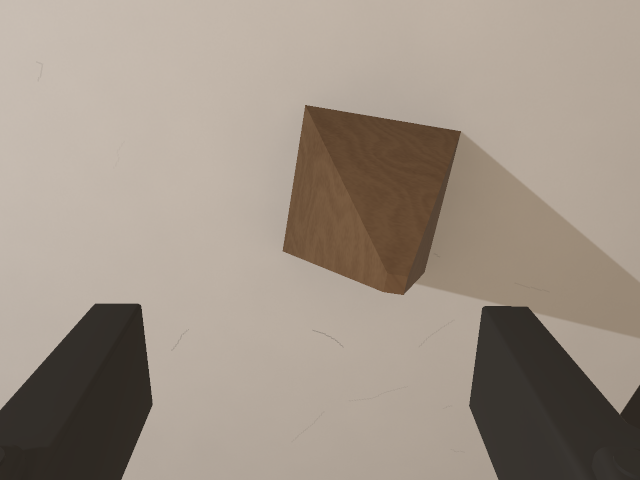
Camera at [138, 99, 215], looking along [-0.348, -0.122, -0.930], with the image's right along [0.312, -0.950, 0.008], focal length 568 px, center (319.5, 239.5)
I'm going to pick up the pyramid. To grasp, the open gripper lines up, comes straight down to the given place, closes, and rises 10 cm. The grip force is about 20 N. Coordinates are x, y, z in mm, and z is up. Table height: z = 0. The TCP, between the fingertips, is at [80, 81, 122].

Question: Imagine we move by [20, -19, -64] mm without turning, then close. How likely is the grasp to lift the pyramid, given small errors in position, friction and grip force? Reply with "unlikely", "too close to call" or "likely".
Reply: too close to call

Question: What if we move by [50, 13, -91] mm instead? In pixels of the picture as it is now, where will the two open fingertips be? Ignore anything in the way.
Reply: [220, 46] and [425, 48]
